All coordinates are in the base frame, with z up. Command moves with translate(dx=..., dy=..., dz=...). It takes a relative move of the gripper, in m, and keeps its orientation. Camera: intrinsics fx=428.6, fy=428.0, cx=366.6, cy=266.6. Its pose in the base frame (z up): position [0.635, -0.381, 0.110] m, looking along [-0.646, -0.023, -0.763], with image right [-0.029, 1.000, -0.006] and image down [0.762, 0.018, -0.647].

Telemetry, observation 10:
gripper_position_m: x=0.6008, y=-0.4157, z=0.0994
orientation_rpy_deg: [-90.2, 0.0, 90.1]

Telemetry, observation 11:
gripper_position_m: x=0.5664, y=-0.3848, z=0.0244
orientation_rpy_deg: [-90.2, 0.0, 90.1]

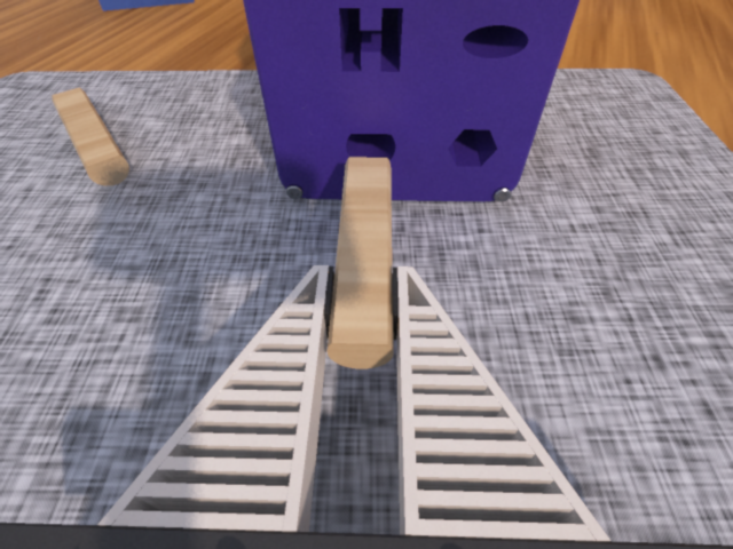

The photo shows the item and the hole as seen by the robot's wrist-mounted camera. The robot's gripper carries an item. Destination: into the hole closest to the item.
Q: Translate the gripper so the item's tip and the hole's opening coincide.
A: translate(dx=-0.0106, dy=0.0006, dz=0.0007)

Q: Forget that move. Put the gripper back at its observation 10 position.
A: translate(dx=0.0344, dy=-0.0309, dz=0.0750)
